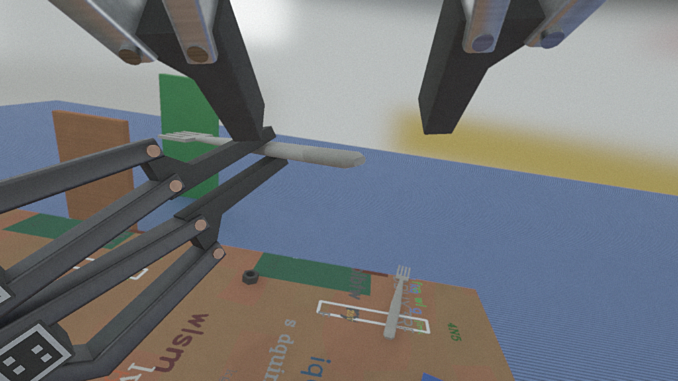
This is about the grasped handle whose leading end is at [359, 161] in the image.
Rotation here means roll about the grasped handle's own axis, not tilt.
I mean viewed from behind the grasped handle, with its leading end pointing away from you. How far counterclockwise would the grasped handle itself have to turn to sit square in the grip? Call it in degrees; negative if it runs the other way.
-18

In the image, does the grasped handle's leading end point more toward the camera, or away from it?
Toward

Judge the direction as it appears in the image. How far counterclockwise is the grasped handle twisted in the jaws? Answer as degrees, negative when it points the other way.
-18

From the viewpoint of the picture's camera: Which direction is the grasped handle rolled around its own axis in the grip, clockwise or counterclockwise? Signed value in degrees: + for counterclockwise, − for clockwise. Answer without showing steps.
-18

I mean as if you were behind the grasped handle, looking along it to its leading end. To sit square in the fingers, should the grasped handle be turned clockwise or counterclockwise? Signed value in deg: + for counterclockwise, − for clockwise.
-18
